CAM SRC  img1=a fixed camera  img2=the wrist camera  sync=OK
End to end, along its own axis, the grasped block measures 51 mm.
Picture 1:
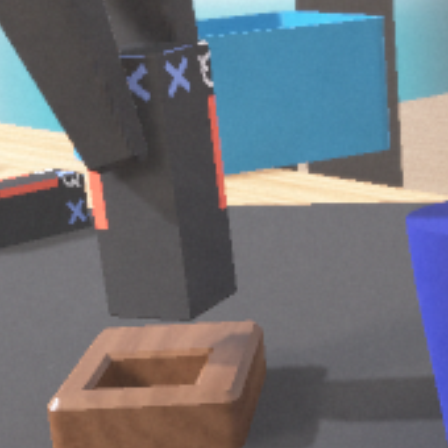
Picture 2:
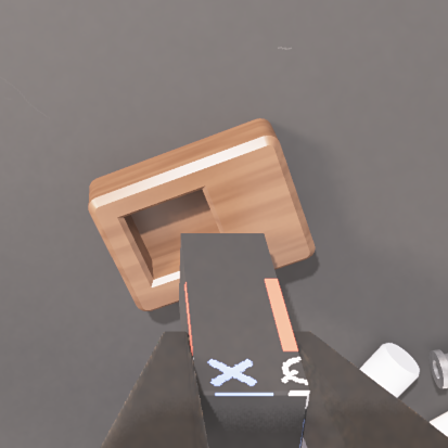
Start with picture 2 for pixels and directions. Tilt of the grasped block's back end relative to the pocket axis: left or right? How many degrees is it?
Left, 1 degree
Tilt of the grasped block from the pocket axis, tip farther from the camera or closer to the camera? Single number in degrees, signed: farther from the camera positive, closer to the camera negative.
1
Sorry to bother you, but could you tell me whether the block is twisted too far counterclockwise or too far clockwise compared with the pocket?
Clockwise
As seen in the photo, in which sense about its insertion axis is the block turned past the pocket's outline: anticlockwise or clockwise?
clockwise
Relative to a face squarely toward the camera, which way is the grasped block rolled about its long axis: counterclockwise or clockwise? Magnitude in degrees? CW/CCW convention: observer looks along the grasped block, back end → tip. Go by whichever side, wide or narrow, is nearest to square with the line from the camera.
Clockwise, 11 degrees
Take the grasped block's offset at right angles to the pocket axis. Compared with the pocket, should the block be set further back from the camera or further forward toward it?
Further forward
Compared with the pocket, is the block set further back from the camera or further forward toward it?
Further back
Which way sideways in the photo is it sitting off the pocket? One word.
right
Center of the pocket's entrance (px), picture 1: (150, 367)
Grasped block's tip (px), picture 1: (174, 304)
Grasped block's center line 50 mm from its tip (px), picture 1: (140, 52)
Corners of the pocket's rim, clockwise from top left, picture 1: (111, 354), (208, 349), (193, 382), (89, 387)
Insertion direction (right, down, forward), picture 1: [0.07, 0.95, 0.31]
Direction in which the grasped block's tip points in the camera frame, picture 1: [0.09, 0.94, 0.33]
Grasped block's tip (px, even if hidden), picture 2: (220, 266)
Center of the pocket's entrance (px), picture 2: (177, 238)
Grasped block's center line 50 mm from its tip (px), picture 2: (249, 431)
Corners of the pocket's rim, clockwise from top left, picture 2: (123, 219), (202, 191), (229, 256), (153, 282)
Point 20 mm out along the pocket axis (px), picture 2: (184, 287)
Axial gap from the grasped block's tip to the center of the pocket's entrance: 10 mm
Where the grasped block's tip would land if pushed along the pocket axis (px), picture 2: (214, 242)
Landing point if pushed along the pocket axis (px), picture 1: (179, 353)
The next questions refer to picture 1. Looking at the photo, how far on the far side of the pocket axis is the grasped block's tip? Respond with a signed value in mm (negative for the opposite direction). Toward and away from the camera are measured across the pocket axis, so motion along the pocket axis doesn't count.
7
